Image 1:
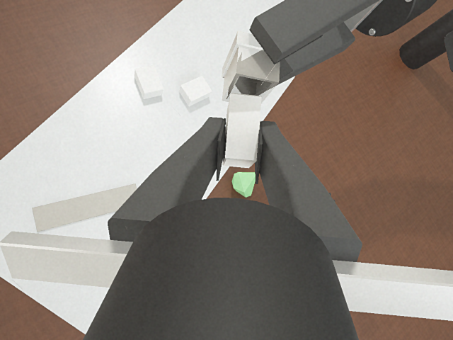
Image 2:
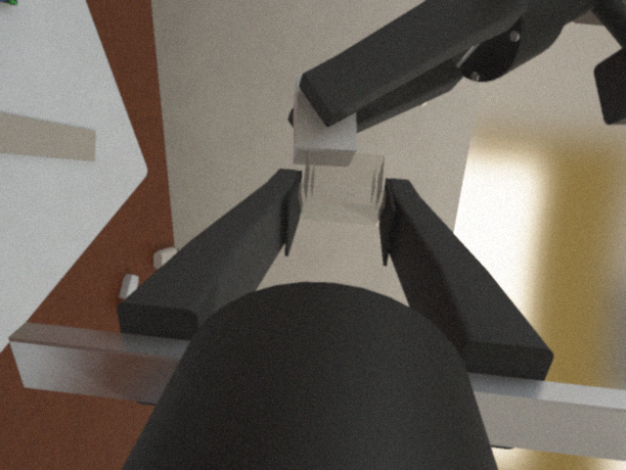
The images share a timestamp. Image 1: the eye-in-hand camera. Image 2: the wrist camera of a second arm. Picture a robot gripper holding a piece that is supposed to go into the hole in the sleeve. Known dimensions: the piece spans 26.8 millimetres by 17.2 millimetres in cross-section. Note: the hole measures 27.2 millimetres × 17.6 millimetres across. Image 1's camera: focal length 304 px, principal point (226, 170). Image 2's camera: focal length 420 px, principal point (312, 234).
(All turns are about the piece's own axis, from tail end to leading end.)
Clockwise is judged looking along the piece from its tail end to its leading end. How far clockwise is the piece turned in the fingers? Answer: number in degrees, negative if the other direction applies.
+5

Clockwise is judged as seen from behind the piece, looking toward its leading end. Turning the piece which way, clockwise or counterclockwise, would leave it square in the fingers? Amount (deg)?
5° counterclockwise
